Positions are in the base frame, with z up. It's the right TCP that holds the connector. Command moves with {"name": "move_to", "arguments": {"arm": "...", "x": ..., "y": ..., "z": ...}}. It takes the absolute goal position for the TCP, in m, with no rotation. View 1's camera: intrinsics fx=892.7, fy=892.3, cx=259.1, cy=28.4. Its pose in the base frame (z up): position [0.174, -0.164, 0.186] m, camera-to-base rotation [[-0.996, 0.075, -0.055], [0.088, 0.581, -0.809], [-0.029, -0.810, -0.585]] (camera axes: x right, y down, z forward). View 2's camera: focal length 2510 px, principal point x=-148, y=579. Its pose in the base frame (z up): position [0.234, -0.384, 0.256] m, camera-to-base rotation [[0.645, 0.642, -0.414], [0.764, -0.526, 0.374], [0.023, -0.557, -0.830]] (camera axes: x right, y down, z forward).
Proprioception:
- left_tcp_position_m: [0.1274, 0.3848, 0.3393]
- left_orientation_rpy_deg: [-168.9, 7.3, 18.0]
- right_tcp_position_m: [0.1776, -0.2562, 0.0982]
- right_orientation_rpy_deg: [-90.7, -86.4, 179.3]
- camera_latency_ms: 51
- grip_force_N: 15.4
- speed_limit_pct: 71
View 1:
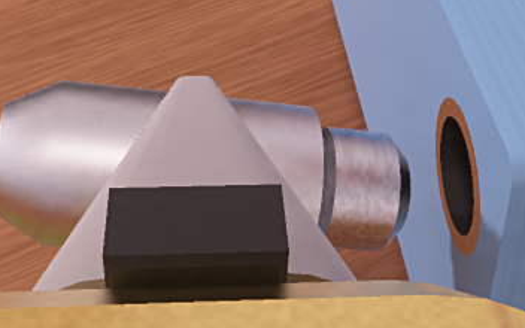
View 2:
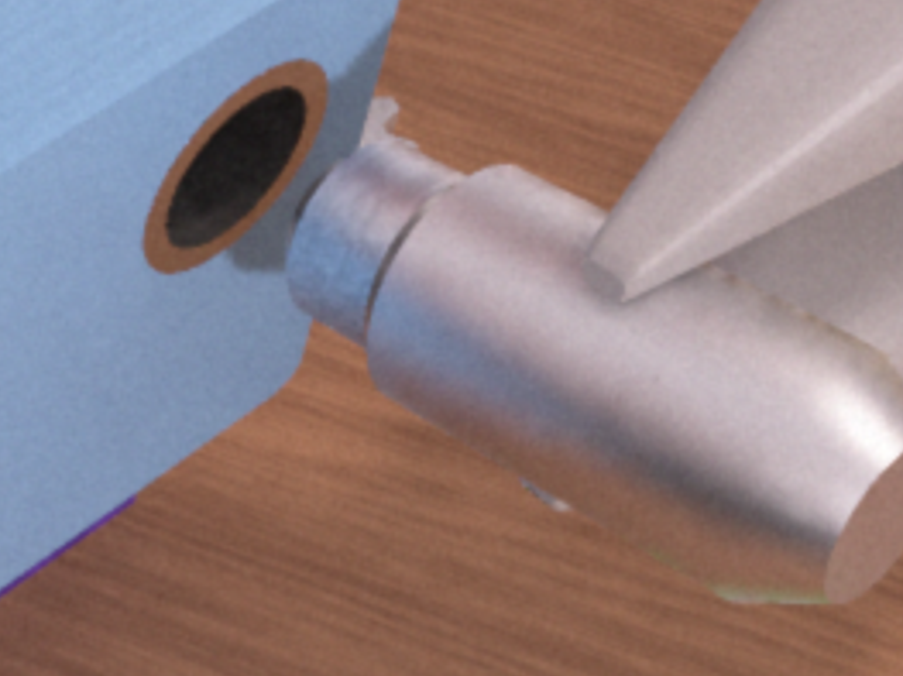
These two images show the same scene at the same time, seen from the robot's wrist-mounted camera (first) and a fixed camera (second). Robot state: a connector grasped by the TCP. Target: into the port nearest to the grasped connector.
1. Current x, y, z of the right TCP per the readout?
[0.1776, -0.2562, 0.0982]
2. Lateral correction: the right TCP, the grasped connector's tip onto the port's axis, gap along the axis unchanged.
{"name": "move_to", "arguments": {"arm": "right", "x": 0.1776, "y": -0.2587, "z": 0.0981}}
